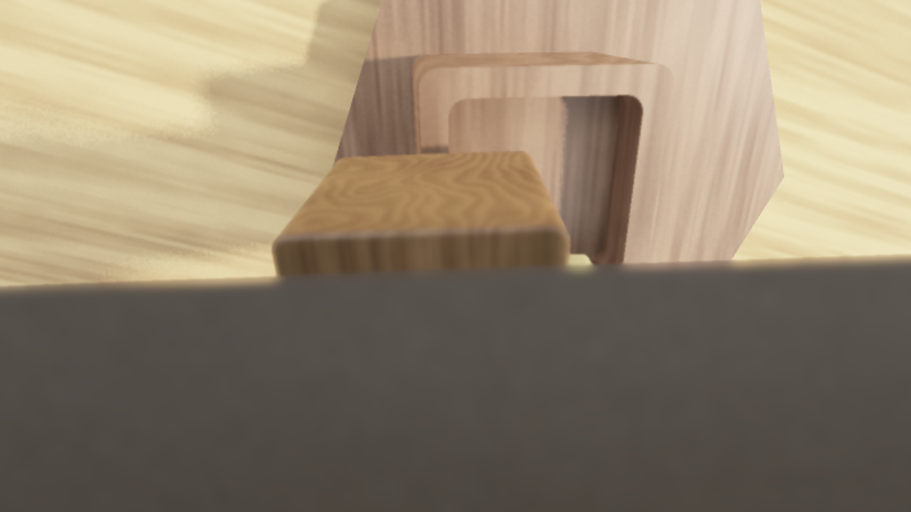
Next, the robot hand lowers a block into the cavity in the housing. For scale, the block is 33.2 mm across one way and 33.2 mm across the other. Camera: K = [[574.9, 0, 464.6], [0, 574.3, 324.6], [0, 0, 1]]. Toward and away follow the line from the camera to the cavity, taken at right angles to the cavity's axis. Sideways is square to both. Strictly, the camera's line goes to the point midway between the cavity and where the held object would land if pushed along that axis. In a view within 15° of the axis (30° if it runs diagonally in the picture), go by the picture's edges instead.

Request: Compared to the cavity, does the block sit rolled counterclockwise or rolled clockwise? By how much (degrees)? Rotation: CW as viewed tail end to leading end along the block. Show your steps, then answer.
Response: Across its leading end, its midline runs from (349, 250) to (527, 243)
Matched to the cavity, that would run from (349, 248) to (527, 246)
So it's rolled about 2° counterclockwise
=> counterclockwise, 2°

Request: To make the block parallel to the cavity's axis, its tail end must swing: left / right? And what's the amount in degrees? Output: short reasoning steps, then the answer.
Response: Leading end at (438, 247)
10 mm back along its center line: (436, 269)
If it were straight, that would be at (442, 268)
The difference has a component of 5.7 px left
At about 6.01 px/mm, that's 5.7 / 6.01 = 0.9 mm
Its tail end leans asin(0.9 / 10) = 5° that way, so its leading end points right
=> right, 5°

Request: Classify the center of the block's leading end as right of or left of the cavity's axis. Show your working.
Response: Leading end at (438, 247), cavity at (542, 196)
Gap along the axis ≈ 8.5 mm
Pushed straight in, it lands at (435, 231)
Its miss has a component of 111.9 px left
Scale that way ≈ 5.23 px/mm
Offset = 111.9 / 5.23 = 21.4 mm
=> left

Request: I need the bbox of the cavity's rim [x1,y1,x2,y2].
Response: [447, 94, 645, 286]

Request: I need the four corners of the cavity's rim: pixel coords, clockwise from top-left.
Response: (447, 98), (645, 94), (621, 276), (451, 286)

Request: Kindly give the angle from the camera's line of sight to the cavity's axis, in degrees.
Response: 21°

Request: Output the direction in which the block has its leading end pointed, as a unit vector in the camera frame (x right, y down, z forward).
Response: [-0.01, -0.48, 0.88]
